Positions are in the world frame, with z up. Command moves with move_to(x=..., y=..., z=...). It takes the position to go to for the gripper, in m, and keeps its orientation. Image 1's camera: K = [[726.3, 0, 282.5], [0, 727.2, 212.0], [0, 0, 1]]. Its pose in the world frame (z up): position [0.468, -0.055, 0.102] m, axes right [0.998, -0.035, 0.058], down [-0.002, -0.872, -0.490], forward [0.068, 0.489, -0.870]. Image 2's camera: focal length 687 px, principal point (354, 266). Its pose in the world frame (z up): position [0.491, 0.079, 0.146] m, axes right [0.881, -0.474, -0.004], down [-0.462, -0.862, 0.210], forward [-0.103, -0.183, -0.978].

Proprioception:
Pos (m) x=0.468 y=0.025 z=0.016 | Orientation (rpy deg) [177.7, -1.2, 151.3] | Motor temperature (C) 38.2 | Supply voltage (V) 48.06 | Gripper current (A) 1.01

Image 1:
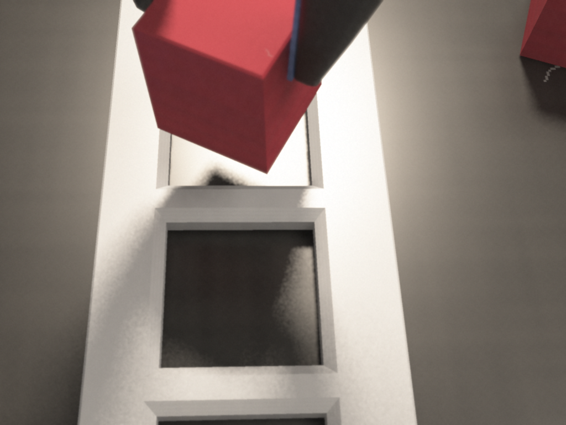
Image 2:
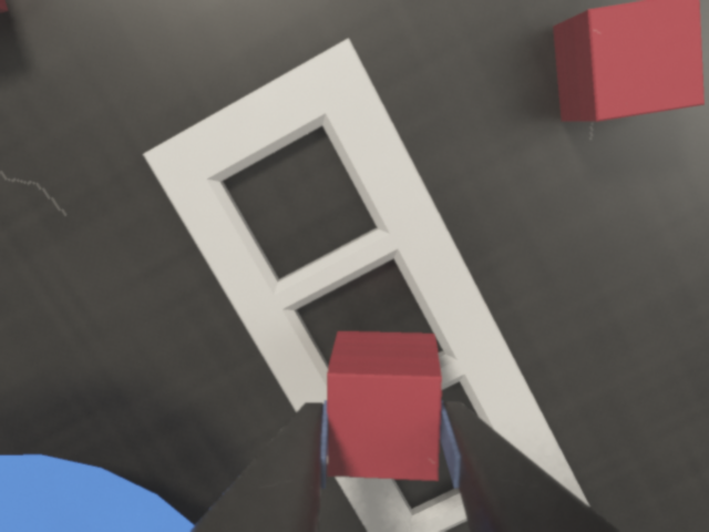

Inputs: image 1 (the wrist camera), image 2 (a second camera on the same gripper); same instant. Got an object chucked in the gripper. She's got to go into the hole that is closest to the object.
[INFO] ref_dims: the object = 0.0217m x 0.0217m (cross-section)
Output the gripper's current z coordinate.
0.016
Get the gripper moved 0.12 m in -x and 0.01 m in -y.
move_to(x=0.348, y=0.015, z=0.016)
